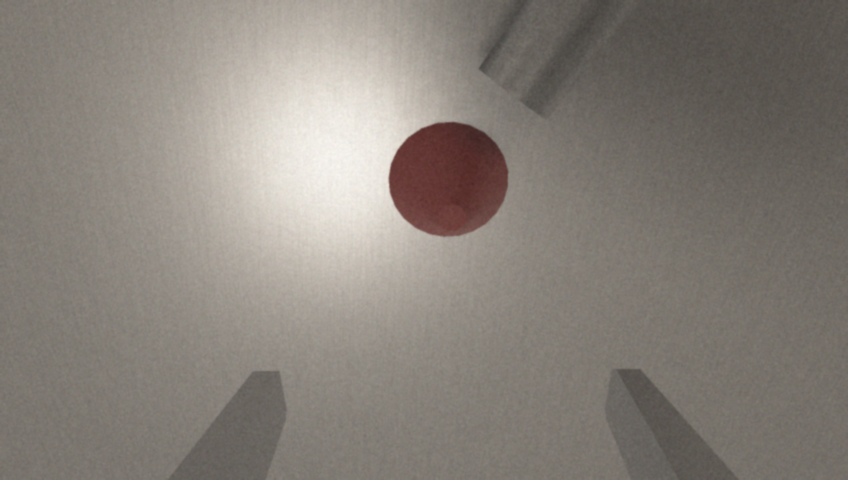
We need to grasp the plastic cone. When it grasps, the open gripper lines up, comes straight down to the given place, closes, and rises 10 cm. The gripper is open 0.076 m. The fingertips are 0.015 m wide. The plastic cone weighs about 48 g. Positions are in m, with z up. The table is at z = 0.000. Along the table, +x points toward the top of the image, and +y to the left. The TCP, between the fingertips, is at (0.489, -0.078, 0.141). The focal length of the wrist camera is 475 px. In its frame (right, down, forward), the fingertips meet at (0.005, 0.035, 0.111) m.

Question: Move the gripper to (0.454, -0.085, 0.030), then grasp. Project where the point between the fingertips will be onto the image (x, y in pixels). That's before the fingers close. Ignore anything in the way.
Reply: (451, 280)

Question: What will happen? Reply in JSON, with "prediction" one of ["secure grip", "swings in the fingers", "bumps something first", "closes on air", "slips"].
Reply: {"prediction": "closes on air"}

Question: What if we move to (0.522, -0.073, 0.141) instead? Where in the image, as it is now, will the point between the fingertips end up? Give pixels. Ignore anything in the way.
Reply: (420, 265)

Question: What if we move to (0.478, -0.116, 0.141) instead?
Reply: (600, 425)

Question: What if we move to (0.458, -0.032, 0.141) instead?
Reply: (265, 477)
